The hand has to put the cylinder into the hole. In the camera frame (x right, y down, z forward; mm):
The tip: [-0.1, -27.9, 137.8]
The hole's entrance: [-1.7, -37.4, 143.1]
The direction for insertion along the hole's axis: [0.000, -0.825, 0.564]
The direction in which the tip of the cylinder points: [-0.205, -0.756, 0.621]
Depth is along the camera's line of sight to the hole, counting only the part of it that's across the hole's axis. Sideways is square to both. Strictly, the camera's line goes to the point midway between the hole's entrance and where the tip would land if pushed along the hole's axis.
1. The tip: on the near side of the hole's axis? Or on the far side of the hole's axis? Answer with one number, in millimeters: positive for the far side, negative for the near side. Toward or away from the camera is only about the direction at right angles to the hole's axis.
1
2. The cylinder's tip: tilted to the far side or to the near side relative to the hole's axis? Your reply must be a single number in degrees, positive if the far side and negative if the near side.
5
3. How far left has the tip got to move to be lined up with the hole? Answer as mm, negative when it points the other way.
2
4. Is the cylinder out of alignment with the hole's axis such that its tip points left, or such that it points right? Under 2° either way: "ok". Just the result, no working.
Left
